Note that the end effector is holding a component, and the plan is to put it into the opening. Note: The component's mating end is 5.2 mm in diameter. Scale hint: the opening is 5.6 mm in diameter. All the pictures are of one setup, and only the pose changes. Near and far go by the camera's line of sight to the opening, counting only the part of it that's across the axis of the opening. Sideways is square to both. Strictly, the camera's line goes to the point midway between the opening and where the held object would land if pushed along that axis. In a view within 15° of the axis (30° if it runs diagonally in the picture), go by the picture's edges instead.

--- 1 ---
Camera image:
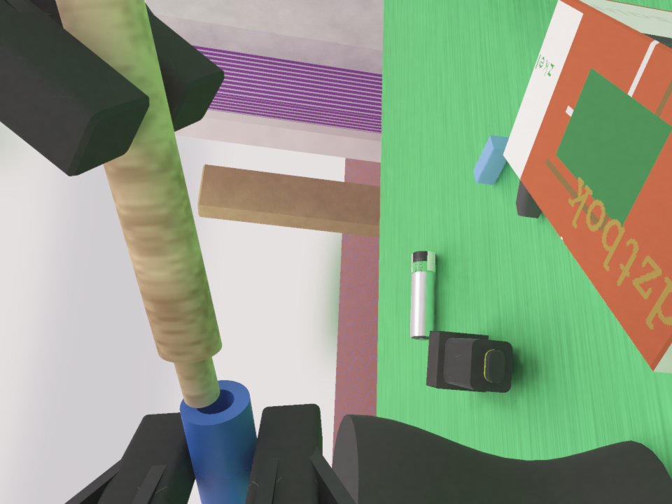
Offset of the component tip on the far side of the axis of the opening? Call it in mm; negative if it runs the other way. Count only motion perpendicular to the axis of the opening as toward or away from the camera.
1.6
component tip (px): (202, 396)
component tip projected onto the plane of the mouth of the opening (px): (202, 397)
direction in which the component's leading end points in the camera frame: [0.10, 0.88, 0.46]
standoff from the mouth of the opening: 0.3 mm

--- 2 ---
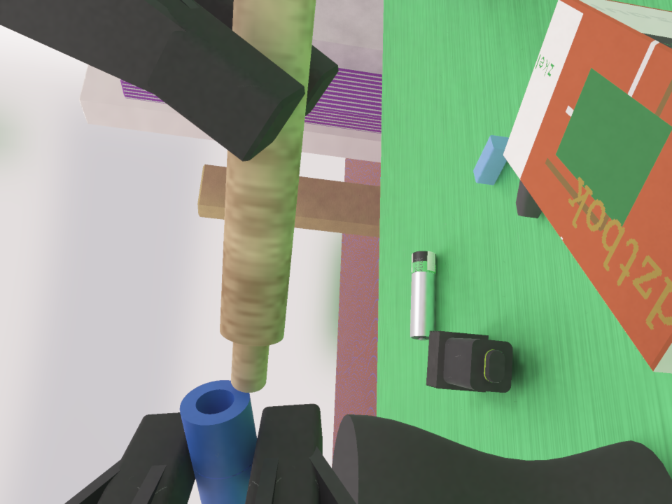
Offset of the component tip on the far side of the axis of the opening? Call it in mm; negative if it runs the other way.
2.0
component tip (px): (248, 382)
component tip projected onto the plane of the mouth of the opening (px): (249, 385)
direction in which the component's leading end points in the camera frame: [-0.11, 0.90, 0.42]
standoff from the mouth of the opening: 0.6 mm

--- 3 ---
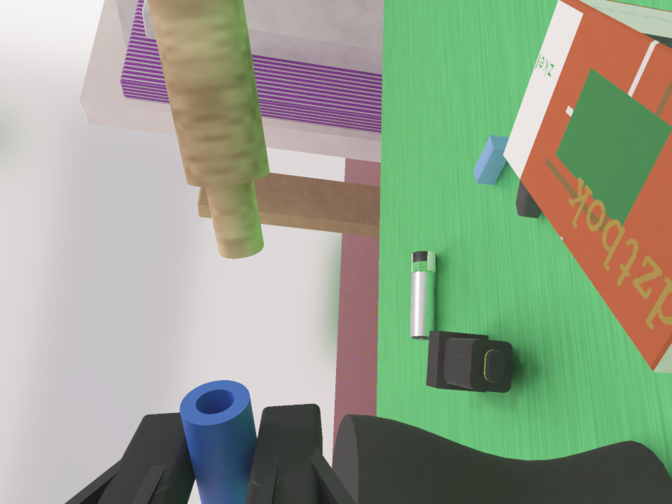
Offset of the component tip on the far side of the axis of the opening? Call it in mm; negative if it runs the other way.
-8.9
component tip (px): (241, 249)
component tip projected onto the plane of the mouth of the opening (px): (269, 430)
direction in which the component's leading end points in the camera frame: [0.11, 0.91, 0.40]
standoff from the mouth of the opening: 26.6 mm

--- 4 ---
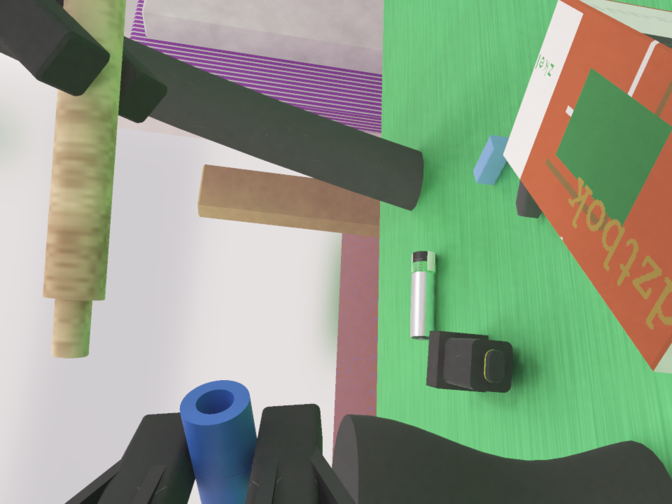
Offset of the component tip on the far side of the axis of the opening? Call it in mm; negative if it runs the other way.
14.6
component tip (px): (69, 355)
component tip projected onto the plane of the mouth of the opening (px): (79, 385)
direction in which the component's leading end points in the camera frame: [-0.07, 1.00, -0.01]
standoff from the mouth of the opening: 5.5 mm

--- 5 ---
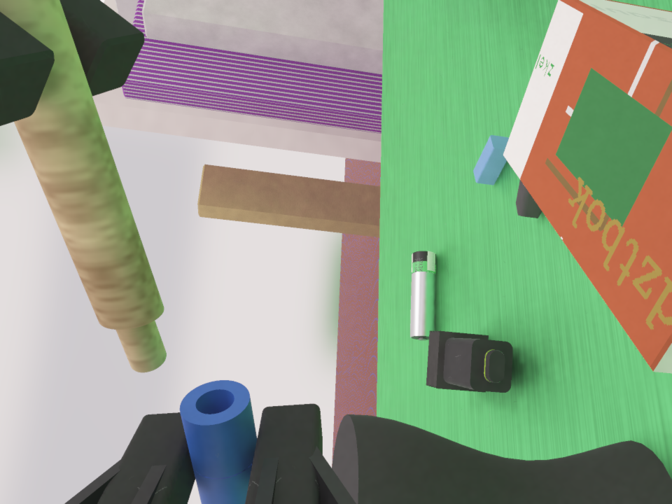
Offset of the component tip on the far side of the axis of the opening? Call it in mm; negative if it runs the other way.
5.7
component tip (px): (149, 360)
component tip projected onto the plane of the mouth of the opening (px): (157, 393)
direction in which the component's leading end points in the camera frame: [0.11, 0.83, 0.54]
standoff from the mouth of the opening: 5.9 mm

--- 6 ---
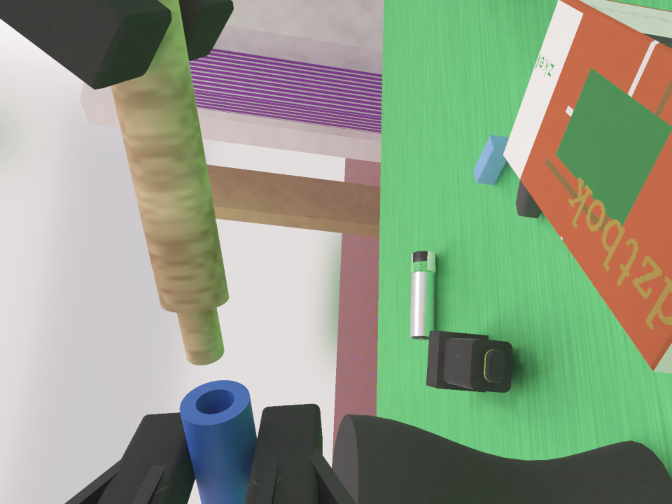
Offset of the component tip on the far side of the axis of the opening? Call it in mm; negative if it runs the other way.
0.0
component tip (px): (205, 354)
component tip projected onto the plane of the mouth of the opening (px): (215, 401)
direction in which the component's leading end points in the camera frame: [0.08, 0.91, 0.42]
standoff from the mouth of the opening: 8.0 mm

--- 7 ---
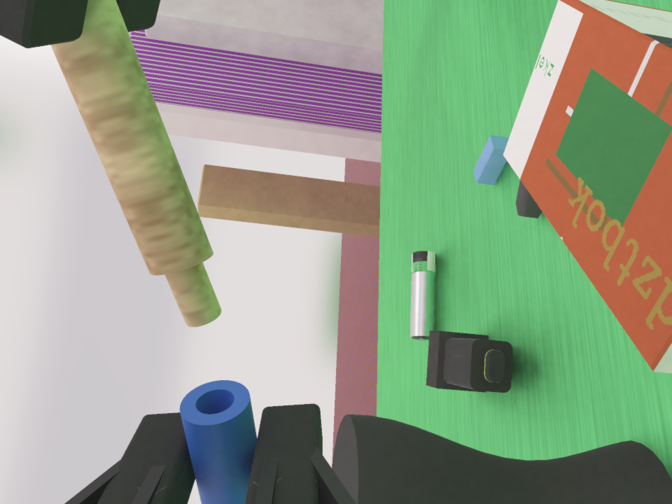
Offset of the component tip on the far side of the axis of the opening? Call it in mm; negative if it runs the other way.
2.6
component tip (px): (204, 317)
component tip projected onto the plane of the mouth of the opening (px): (218, 389)
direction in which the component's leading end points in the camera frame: [0.28, 0.90, 0.35]
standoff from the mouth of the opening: 12.4 mm
